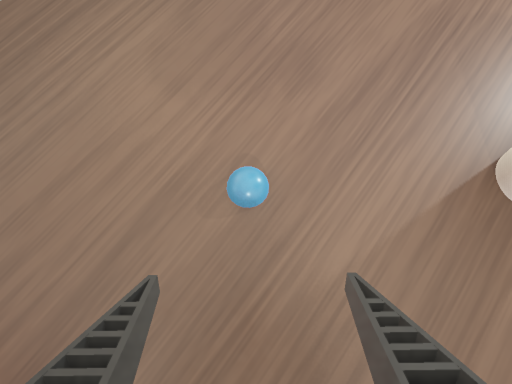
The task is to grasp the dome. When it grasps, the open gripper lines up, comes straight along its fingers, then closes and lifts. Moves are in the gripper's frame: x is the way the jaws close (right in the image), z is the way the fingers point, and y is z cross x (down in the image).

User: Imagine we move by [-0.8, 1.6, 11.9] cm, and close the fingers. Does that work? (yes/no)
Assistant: no
